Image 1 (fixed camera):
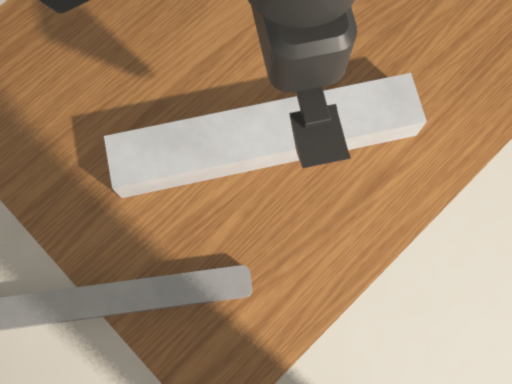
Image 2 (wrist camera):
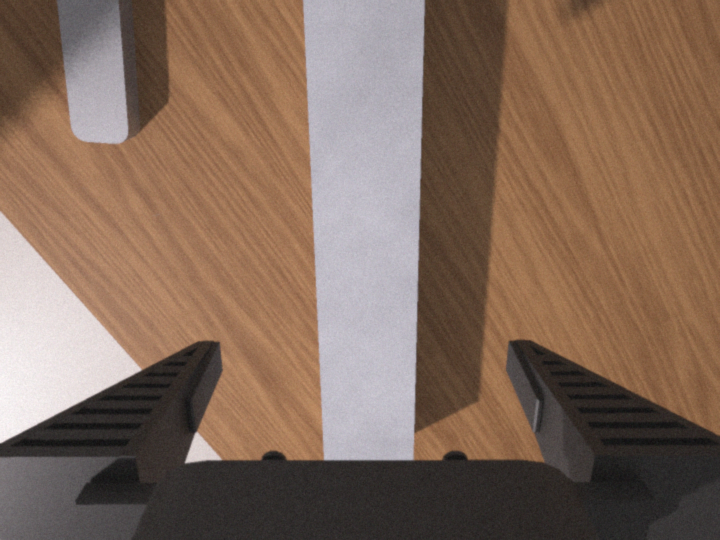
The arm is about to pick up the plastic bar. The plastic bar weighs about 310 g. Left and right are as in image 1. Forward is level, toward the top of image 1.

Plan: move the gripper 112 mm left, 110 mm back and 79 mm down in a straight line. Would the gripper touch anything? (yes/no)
no
